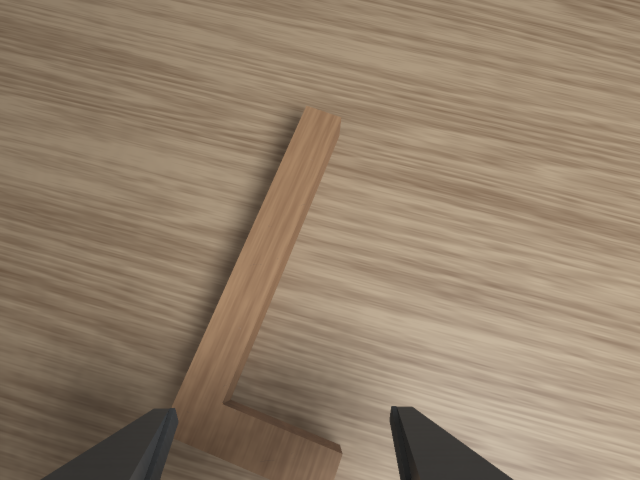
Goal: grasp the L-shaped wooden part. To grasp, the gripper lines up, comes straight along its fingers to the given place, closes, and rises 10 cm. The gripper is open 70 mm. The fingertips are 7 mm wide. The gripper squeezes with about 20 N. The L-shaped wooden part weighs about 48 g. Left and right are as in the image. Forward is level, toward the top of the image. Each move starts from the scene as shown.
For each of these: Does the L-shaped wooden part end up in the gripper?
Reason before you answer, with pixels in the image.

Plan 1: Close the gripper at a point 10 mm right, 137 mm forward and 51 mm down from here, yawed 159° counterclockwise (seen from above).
Open fingertips: (254, 105) and (376, 147)
Their height above the table: 9 mm
Way in: clear.
The fingers overlap it by 10 mm from their tips.
Width at the pads: 18 mm
Once gripped, the pads press on it head-on.
Weight: about 48 g
Center of mass: (265, 304)
The pads can hold that.
Answer: Yes

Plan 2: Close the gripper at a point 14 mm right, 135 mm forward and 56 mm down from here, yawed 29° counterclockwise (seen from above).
Open fingertips: (266, 162) and (377, 107)
Their height above the table: 3 mm
Way in: a finger hits the L-shaped wooden part at (280, 180).
Answer: No

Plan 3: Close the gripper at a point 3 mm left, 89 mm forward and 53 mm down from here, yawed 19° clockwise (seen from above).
Open fingertips: (225, 190) and (354, 232)
Their height above the table: 7 mm
Way in: clear.
The fingers overlap it by 20 mm from their tips.
Width at the pads: 19 mm
Once gripped, the pads press on it head-on.
Weight: about 48 g
Center of mass: (265, 304)
The pads can hold that.
Answer: Yes

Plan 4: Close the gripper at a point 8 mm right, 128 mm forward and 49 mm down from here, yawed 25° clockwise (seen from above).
Open fingertips: (251, 114) and (371, 165)
Their height above the table: 10 mm
Way in: clear.
The fingers overlap it by 15 mm from their tips.
Width at the pads: 20 mm
Once gripped, the pads press on it about 5° from head-on.
Weight: about 48 g
Center of mass: (265, 304)
The pads can hold that.
Answer: Yes

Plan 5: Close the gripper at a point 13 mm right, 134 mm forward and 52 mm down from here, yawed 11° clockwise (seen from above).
Open fingertips: (258, 122) and (385, 144)
Their height above the table: 7 mm
Way in: clear.
The fingers overlap it by 20 mm from their tips.
Width at the pads: 22 mm
Once gripped, the pads press on it head-on.
Weight: about 48 g
Center of mass: (265, 304)
The pads can hold that.
Answer: Yes

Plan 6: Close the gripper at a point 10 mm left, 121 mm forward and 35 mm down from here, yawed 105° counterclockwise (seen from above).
Open fingertips: (258, 78) and (293, 202)
Their height above the table: 24 mm
Way in: clear.
Between the pads: nothing. They close 5 mm short of it.
Answer: No

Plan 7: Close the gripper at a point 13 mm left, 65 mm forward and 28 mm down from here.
Open fingertips: (182, 245) and (342, 244)
Their height above the table: 31 mm
Way in: clear.
Between the pads: nothing. They close 14 mm short of it.
Answer: No

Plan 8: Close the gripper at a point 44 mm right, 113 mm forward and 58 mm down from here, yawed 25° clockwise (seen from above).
Open fingertips: (319, 148) and (439, 199)
Their height above the table: 1 mm
Way in: a finger hits the L-shaped wooden part at (301, 166).
Answer: No
